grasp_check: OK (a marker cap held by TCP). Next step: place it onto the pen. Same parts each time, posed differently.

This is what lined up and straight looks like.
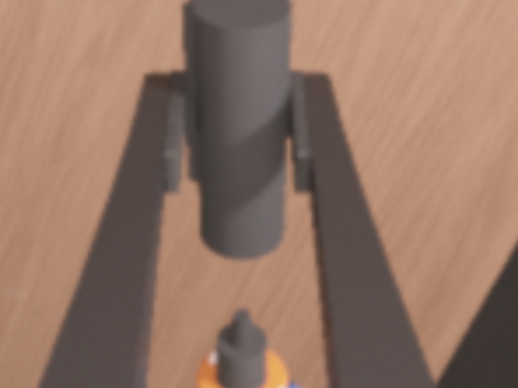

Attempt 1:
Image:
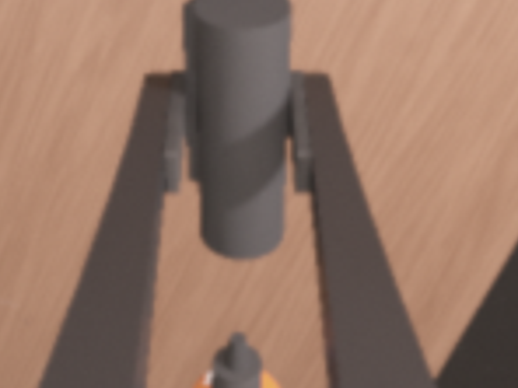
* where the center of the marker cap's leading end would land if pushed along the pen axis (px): x=238, y=331

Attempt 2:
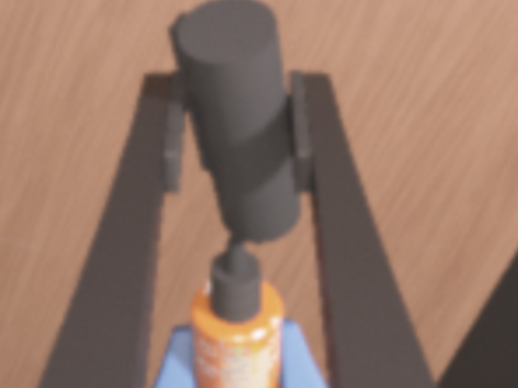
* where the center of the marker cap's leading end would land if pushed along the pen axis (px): x=260, y=238

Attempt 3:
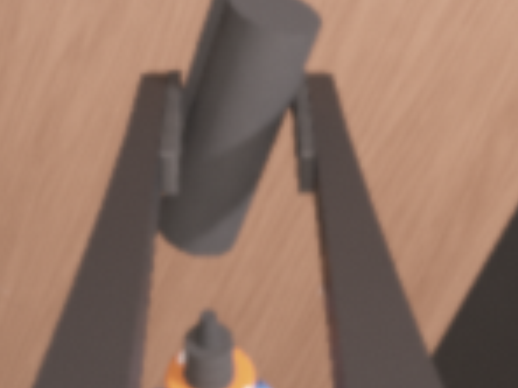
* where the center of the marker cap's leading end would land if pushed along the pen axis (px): x=198, y=322

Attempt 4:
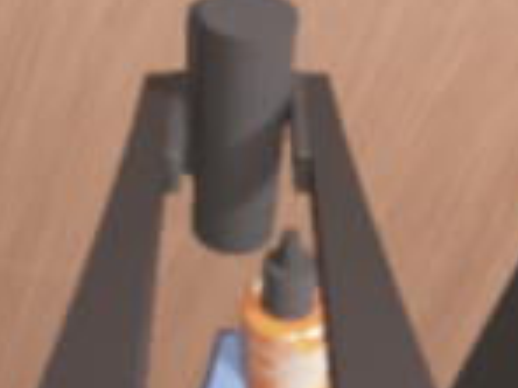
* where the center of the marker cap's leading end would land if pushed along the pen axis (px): x=232, y=231

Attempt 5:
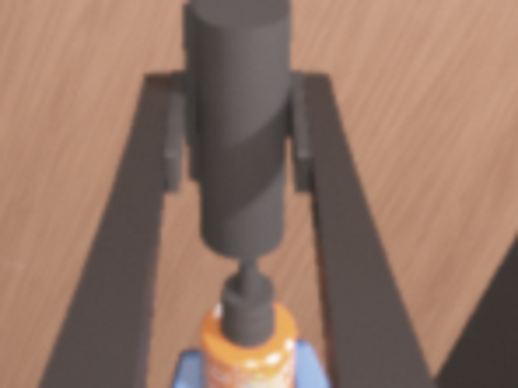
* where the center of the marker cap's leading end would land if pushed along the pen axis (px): x=241, y=254

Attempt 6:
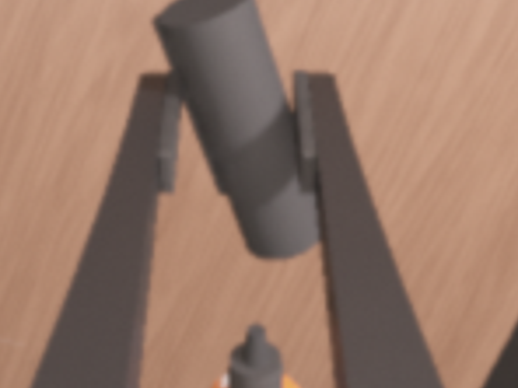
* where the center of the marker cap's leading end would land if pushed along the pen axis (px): x=284, y=313

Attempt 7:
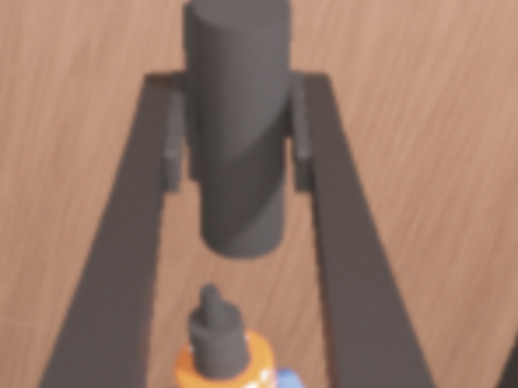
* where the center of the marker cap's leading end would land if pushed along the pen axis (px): x=245, y=252
